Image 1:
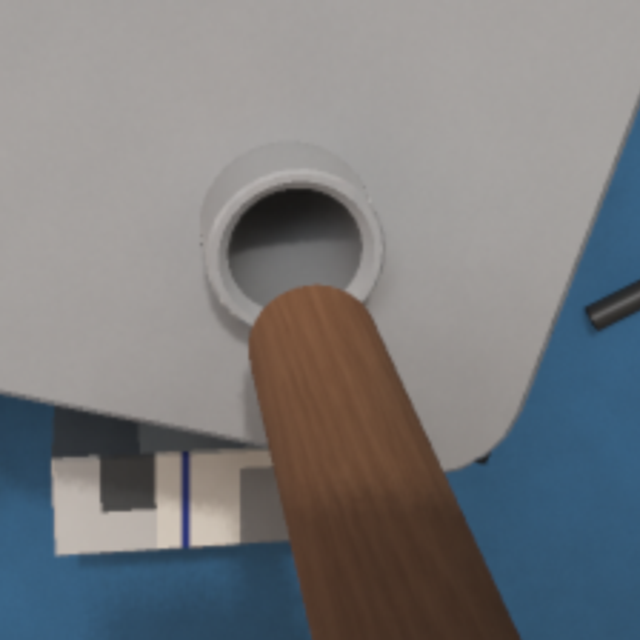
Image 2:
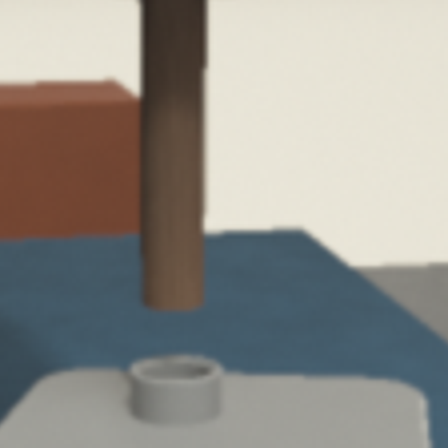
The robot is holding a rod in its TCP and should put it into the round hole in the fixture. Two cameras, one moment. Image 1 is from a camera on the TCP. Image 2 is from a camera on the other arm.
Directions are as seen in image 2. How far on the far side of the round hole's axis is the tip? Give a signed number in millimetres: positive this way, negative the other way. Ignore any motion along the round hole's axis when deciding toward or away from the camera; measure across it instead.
4
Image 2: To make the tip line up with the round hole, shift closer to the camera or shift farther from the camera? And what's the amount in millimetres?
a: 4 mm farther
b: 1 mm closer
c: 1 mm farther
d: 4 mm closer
d
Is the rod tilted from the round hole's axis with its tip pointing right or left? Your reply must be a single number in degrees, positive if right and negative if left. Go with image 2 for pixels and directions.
-1
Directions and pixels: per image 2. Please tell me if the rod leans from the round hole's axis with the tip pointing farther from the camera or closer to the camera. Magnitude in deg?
Farther, 3°
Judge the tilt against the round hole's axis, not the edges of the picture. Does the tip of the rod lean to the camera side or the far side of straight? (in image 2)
It leans to the far side, by 3°.
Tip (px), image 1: (313, 346)
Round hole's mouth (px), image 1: (296, 255)
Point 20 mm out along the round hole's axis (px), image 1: (326, 341)
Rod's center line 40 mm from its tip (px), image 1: (391, 575)
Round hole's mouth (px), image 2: (175, 368)
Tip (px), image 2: (172, 302)
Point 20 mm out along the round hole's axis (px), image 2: (174, 271)
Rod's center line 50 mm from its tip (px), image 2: (173, 45)
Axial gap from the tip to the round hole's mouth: 13 mm
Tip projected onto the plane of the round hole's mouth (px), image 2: (173, 362)
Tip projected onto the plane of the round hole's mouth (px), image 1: (295, 291)
